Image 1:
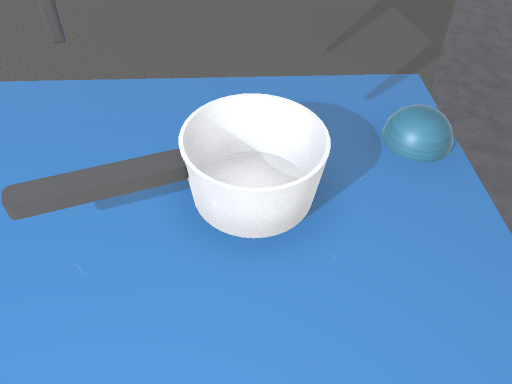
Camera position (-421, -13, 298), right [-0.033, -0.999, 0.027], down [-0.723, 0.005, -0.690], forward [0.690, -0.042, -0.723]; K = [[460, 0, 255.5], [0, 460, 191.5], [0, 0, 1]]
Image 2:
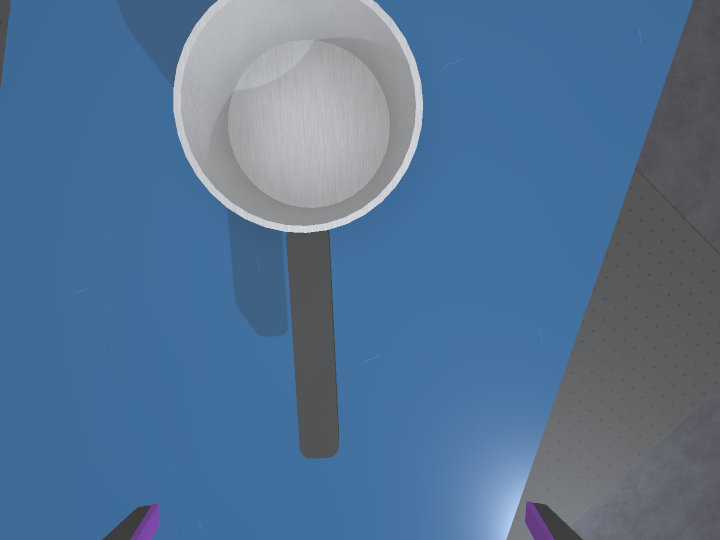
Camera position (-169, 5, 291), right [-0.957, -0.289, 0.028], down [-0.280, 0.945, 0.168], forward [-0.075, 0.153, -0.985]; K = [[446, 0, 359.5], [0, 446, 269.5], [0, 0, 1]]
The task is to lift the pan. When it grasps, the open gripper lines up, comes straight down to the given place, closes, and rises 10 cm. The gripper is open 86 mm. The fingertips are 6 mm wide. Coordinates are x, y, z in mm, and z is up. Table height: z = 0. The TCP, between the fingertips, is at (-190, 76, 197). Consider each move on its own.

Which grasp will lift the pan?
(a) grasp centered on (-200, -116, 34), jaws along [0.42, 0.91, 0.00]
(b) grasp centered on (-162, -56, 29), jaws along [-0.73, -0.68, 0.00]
(b)

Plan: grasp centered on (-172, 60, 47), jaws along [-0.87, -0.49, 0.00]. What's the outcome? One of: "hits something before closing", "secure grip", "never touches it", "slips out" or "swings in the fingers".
swings in the fingers

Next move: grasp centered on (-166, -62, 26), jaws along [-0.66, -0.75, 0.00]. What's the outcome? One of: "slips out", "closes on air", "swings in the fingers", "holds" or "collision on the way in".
holds

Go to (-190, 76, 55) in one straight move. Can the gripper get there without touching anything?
Yes

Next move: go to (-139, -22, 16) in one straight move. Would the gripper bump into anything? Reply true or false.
true

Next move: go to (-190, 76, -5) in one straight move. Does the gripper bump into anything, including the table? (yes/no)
yes
